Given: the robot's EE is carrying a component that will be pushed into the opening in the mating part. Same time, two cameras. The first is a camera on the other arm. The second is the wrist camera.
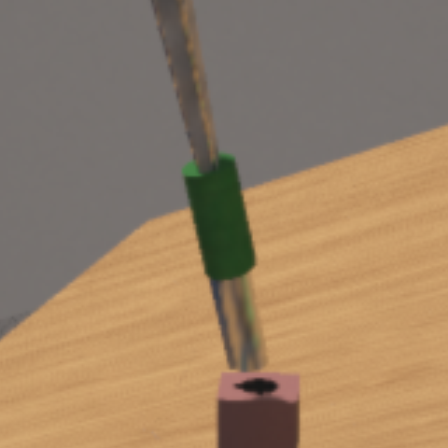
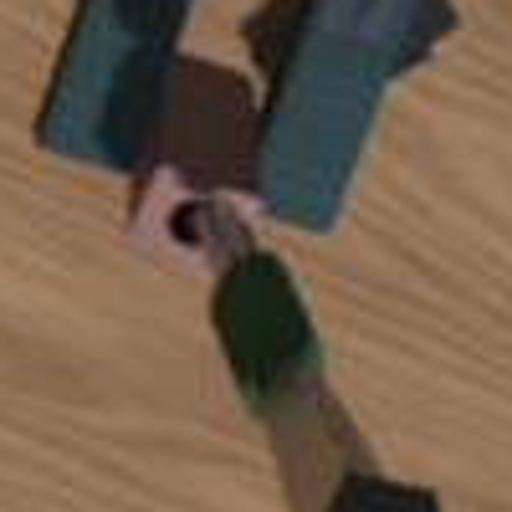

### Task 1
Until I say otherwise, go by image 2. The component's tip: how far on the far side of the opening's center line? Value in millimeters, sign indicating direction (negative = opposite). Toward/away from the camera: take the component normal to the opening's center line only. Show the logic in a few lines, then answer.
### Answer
Image 2: tip at (215,218), opening at (194,223)
Image 1: tip at (252,364), opening at (259,386)
Let g be the gap along the axis, d the offset away from image 2's camera, and s the offset to the right in image 2
s ≈ 1.7 mm
In image 2 it looks -0.4 mm out along the axis: 0.47 g + 0.88 d - 0.01 s = -0.4
In image 1 it looks 2.3 mm out along the axis: 0.92 g + 0.37 d - 0.14 s = 2.3
Solving: g = 3.7 mm, d = -2.4 mm
Answer: -2.4

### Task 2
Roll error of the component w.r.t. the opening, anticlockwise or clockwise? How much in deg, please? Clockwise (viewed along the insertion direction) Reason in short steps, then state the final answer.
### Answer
Across its tip, its midline runs from (189,211) to (240,224)
Matched to the opening, that would run from (189,211) to (240,224)
So it's rolled about 0°
Answer: 0°

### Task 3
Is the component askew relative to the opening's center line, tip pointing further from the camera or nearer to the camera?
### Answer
nearer

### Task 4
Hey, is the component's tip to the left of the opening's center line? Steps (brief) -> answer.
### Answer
Tip at (215,218), opening at (194,223)
Gap along the axis ≈ 3.7 mm
Pushed straight in, it lands at (214,196)
Its miss has a component of 21.1 px to the right
Scale that way ≈ 12.73 px/mm
Offset = 21.1 / 12.73 = 1.7 mm
Answer: no

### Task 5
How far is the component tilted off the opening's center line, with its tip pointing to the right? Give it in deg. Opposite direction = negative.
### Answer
-11

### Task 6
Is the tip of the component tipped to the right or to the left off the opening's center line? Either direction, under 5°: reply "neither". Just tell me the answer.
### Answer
left
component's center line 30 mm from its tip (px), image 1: (194,98)
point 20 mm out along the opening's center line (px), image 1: (259,211)
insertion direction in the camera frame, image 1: [0.00, 0.97, 0.24]
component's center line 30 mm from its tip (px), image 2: (309,438)
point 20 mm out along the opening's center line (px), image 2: (195,354)
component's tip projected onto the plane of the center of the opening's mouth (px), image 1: (252,396)
